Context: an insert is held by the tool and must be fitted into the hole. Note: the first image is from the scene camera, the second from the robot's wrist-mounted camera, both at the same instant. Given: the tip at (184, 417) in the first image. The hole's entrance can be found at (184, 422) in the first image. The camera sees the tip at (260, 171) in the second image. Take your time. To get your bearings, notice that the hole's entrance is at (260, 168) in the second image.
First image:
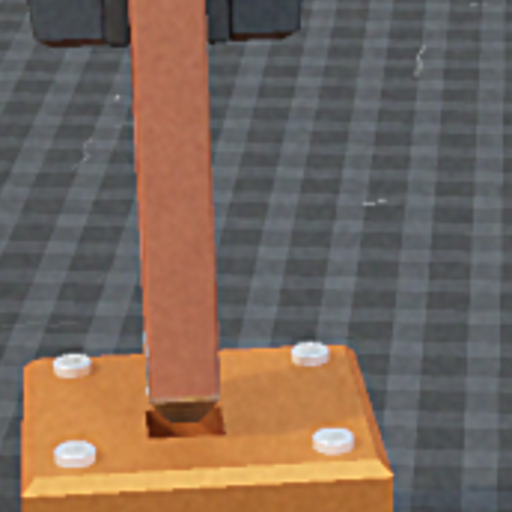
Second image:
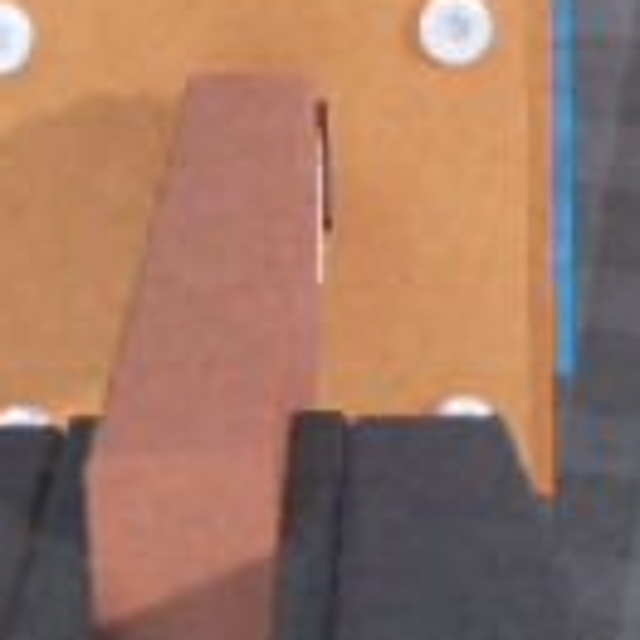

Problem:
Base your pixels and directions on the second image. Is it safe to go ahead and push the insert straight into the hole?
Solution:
Yes. It's lined up and straight, so push it straight in.

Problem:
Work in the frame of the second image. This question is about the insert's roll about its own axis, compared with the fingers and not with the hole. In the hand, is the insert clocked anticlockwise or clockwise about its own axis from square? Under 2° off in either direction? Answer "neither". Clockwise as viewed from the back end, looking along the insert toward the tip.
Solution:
neither

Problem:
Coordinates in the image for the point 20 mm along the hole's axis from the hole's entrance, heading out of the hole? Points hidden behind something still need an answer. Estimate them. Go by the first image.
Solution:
(177, 241)

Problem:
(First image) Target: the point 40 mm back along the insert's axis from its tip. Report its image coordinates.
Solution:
(167, 42)

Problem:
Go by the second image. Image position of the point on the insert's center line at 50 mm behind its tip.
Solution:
(193, 598)

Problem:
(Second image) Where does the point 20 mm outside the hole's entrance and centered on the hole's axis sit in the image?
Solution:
(237, 300)

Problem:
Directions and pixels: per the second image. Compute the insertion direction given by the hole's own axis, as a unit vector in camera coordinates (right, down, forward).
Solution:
[-0.02, -0.26, 0.97]

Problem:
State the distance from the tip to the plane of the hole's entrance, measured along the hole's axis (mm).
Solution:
0.6 mm

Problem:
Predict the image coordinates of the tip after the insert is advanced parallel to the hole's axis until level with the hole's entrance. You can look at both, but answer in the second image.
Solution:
(260, 168)

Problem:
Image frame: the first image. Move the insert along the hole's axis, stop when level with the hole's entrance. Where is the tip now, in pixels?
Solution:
(184, 422)
